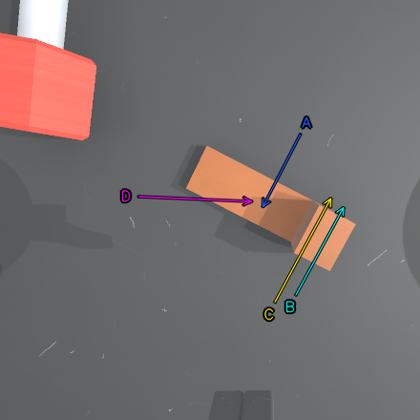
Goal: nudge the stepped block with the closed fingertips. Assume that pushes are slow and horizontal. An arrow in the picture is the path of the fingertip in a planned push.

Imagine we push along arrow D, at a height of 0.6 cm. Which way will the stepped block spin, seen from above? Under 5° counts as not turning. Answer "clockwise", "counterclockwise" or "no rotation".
clockwise
